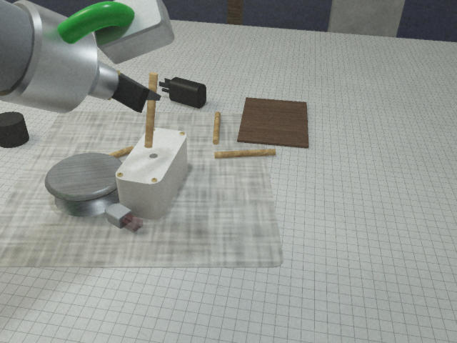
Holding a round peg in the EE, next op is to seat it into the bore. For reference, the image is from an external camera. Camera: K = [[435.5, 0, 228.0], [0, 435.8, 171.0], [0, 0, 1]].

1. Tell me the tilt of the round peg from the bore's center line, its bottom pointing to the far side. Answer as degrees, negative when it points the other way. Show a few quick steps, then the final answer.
If it were straight, the round peg would be seen about 58° from end-on
It's seen about 65° from end-on
Its top leans 65 - 58 = 7° to the far side, so its bottom points to the near side
Final answer: -7

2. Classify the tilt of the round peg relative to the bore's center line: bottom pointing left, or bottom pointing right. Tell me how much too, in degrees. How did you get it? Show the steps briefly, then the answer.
Bottom at [148, 146]
50 mm back along its center line: [152, 93]
If it were straight, that would be at [143, 96]
The difference has a component of 8.8 px right
At about 1.2 px/mm, that's 8.8 / 1.2 = 7.3 mm
Its top leans asin(7.3 / 50) = 8° that way, so its bottom points left
Final answer: Left, 8°

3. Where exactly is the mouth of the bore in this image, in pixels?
[153, 155]

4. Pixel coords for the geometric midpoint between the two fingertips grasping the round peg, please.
[154, 95]

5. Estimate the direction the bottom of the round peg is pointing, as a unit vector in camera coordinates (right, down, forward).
[-0.15, 0.88, 0.45]

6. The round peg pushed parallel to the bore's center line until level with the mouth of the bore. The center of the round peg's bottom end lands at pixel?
[149, 157]

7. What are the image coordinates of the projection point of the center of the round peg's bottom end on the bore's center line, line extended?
[152, 145]
